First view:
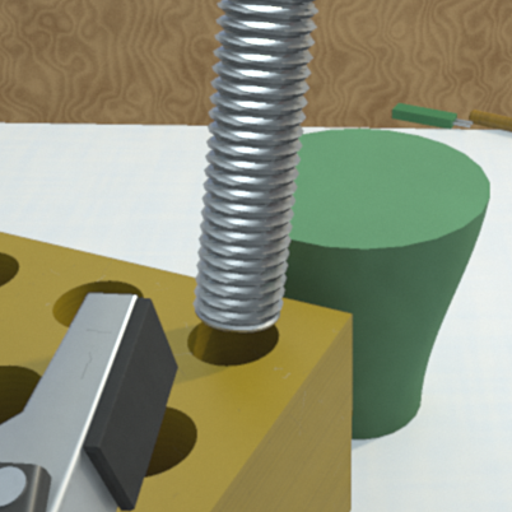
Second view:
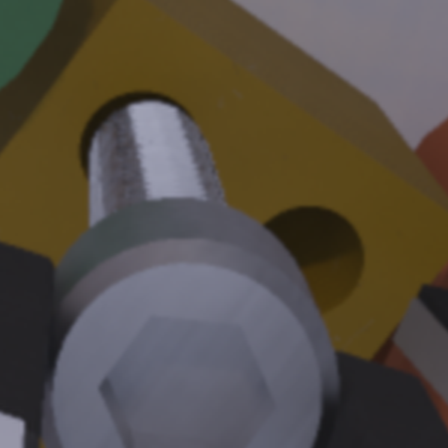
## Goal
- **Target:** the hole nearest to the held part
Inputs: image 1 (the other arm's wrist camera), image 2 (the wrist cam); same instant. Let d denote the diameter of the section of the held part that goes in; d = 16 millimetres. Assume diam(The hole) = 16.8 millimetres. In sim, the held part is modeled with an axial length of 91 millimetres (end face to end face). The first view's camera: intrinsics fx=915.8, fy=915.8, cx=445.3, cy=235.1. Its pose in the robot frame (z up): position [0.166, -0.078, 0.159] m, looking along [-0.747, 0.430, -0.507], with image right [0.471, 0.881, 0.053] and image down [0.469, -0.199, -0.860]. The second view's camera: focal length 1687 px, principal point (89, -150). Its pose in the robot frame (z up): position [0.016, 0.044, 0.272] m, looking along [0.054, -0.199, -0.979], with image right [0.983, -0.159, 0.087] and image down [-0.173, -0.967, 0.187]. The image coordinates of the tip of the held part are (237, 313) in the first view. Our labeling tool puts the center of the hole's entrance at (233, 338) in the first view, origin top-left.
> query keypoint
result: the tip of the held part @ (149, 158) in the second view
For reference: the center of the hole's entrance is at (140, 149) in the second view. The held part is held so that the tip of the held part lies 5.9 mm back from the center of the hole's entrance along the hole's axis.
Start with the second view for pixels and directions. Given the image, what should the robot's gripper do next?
Tilt the held part's rear end 2° right and 10° away from the camera, pivoting on its tip. Shift the held part 0.8 mm left and 0.8 mm away from the camera. Then push it straight in.

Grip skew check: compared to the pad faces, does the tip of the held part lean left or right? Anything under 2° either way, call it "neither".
neither
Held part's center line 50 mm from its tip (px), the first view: (264, 43)
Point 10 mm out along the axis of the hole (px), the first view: (230, 293)
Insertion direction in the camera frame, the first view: [-0.05, 0.86, 0.51]
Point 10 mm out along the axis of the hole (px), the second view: (149, 176)
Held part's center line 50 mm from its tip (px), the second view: (165, 259)
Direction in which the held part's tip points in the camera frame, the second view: [0.00, -0.03, 1.00]
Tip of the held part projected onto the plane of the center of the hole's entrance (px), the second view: (144, 142)
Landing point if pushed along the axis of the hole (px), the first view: (239, 338)
